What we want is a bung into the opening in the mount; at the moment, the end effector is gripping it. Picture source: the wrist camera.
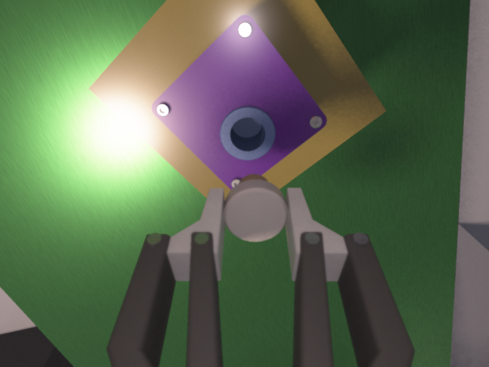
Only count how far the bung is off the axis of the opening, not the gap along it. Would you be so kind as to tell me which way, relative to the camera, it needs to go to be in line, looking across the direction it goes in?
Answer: Toward the camera
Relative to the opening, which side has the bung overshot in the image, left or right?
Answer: Right
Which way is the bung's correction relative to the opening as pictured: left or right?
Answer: Left
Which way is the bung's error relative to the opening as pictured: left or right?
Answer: Right
